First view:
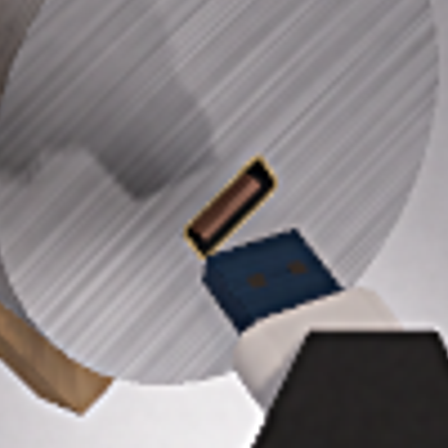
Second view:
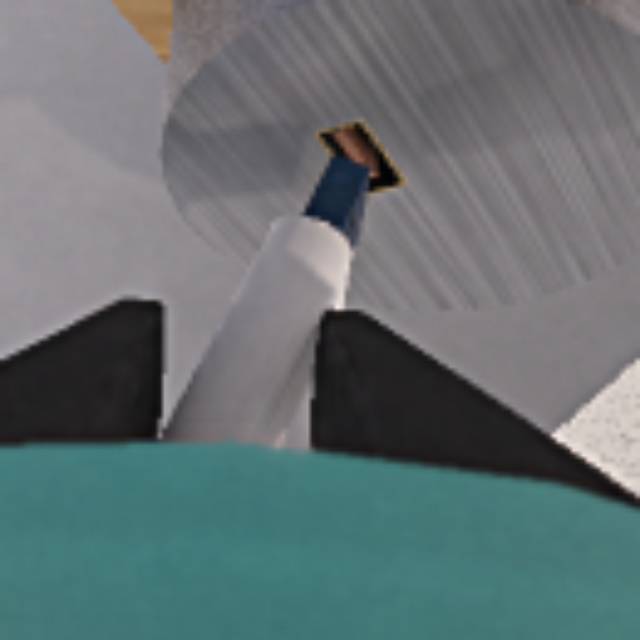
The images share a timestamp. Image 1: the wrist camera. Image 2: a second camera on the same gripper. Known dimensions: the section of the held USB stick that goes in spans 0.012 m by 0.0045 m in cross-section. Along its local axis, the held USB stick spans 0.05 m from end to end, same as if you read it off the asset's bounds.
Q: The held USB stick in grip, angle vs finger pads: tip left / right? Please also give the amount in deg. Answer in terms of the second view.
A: right, 21°
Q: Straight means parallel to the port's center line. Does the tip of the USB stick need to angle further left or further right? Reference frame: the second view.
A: Further left
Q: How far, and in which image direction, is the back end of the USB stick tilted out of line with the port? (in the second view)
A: 20° to the left
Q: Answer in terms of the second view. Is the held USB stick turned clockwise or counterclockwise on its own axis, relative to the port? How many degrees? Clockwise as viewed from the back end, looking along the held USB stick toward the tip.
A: clockwise, 29°
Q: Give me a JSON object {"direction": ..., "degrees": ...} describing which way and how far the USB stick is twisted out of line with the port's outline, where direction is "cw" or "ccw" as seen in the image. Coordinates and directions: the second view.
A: {"direction": "cw", "degrees": 29}
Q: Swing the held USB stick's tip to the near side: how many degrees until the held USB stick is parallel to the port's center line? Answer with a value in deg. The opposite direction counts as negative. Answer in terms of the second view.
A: 8
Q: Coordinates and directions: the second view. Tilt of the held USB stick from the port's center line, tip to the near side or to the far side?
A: far side
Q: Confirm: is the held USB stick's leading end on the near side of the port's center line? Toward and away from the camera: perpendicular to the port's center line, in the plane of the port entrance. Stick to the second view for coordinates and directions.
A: yes
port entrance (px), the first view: (231, 207)
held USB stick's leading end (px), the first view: (248, 253)
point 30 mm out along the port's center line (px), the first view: (404, 304)
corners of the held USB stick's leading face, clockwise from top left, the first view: (205, 254), (296, 226), (289, 253), (200, 281)
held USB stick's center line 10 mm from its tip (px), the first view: (293, 314)
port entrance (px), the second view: (362, 159)
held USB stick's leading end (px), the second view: (347, 195)
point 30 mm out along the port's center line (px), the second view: (362, 389)
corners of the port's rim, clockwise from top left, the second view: (318, 133), (360, 122), (404, 183), (363, 193)
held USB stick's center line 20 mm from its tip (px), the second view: (281, 328)
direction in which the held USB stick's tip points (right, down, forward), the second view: [0.44, -0.76, 0.47]
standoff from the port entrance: 7.6 mm
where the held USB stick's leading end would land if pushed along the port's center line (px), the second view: (347, 140)
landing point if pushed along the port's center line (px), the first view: (209, 231)
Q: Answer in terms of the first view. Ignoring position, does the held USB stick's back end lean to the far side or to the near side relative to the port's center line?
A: far side
